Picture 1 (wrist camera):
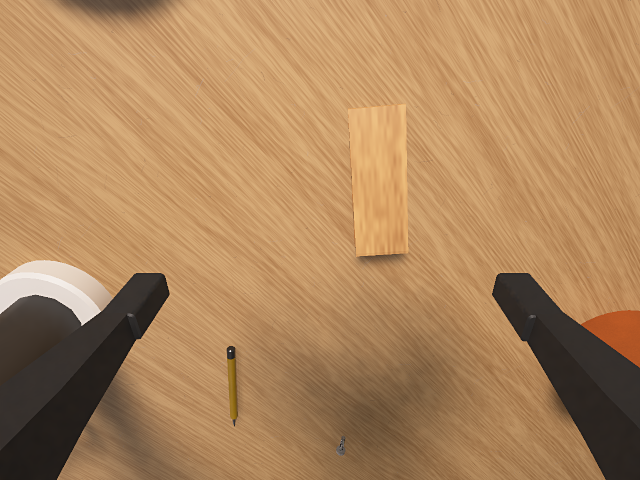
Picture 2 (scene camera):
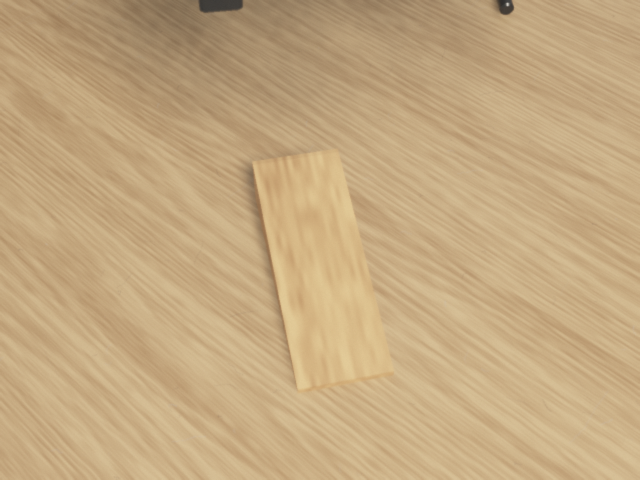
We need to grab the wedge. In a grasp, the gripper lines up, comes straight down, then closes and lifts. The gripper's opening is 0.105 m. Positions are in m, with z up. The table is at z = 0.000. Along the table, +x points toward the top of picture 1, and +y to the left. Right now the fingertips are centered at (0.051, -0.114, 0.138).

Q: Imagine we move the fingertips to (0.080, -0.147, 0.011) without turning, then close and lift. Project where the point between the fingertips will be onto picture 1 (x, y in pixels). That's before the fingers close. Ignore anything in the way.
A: (385, 121)

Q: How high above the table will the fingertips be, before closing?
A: 0.011 m

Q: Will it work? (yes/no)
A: no
